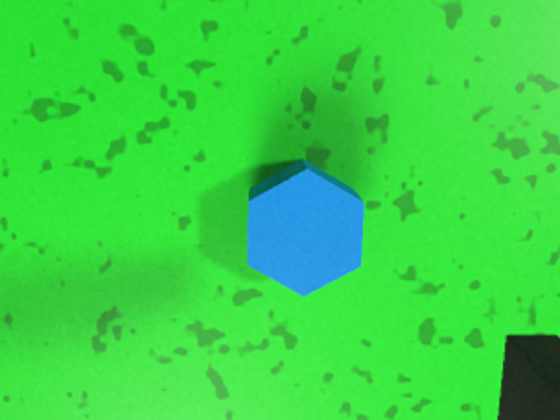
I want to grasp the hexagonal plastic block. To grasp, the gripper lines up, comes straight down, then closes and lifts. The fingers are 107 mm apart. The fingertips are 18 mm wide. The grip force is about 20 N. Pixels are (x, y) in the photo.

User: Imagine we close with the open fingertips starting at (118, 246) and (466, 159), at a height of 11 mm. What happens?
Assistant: It's held firmly, and lifts cleanly.
